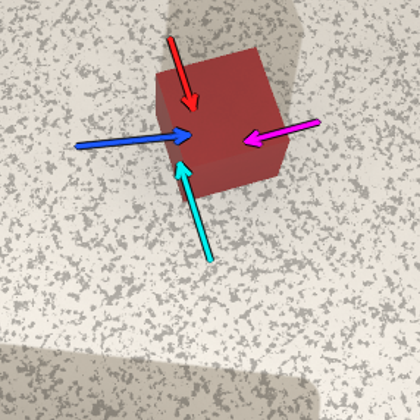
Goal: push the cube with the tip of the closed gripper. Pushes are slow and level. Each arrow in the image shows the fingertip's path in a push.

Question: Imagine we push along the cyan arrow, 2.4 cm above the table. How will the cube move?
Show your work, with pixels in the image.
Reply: The push goes from [210, 260] to [179, 164].
In the image, it goes mostly up.
The center of mass is at [218, 126]. Projected to the push's height, it's at [219, 119].
The push's line passes left of the center of mass.
Pushing up, left of the center of mass, turns it clockwise.
Answer: It slides, and turns clockwise by about 20° (seen from above).
